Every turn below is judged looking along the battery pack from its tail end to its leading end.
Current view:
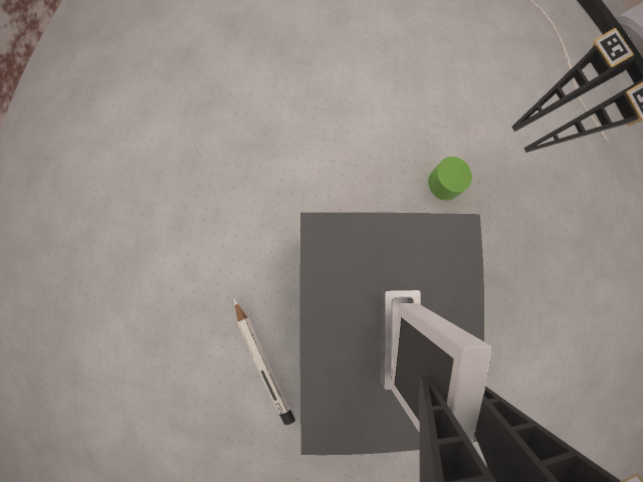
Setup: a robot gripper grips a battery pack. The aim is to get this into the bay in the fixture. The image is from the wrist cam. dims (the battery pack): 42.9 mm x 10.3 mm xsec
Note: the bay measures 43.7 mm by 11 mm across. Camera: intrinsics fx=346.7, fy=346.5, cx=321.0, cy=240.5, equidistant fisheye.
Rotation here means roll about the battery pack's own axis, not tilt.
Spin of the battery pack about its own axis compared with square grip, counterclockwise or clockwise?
clockwise
